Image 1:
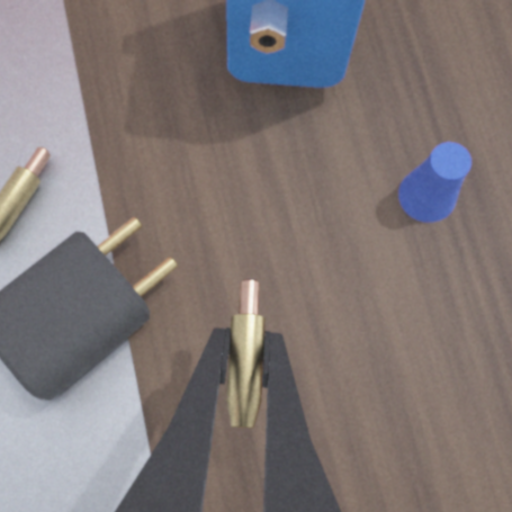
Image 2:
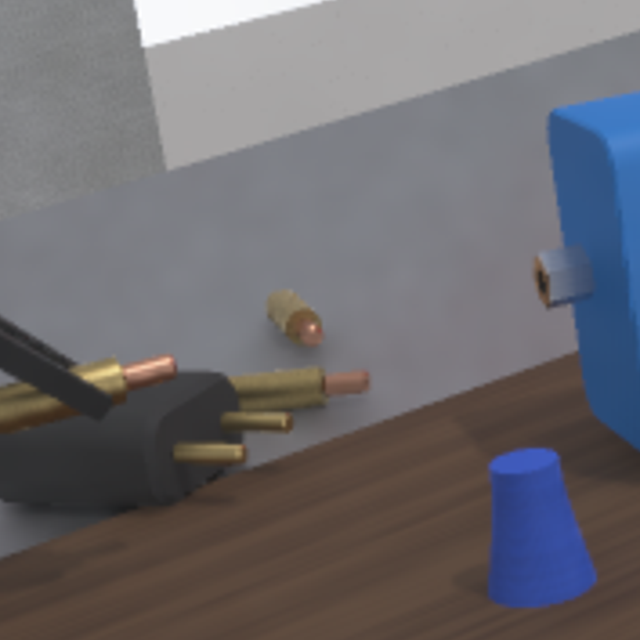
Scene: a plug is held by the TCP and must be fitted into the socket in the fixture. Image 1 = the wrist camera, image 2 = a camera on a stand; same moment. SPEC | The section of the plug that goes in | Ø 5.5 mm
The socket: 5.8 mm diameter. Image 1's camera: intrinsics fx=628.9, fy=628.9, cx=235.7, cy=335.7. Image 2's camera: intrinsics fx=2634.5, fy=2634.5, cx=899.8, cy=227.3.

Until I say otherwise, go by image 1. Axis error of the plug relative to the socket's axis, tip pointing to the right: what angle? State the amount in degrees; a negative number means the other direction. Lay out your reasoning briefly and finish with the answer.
Tip at [250, 280]
30 mm back along its center line: [244, 385]
If it were straight, that would be at [241, 385]
The difference has a component of 3.6 px to the right
At about 3.66 px/mm, that's 3.6 / 3.66 = 1.0 mm
Its back end leans asin(1.0 / 30) = 2° that way, so its tip points to the left
Answer: -2
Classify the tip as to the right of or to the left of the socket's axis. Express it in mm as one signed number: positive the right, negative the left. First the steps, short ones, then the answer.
Tip at [250, 280], socket at [267, 41]
Gap along the axis ≈ 78.3 mm
Pushed straight in, it lands at [270, 40]
Its miss has a component of 3.1 px to the right
Scale that way ≈ 3.21 px/mm
Offset = 3.1 / 3.21 = 1.0 mm
Answer: 1.0
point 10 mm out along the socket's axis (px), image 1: [265, 69]
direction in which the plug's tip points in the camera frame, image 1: [0.05, -0.98, 0.20]
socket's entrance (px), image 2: [541, 281]
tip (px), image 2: [174, 365]
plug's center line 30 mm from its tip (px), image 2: [23, 405]
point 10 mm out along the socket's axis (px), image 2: [496, 291]
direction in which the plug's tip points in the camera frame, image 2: [0.88, -0.24, 0.42]
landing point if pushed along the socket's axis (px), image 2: [542, 281]
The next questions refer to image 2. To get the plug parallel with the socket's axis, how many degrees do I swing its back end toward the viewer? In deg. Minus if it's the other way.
-1
